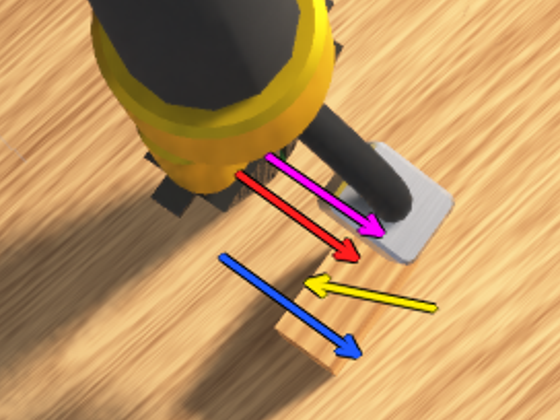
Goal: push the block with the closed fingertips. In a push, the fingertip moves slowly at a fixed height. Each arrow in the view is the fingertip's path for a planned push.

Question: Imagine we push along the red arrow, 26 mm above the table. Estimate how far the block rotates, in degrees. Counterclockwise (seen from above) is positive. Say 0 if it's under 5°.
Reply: -16
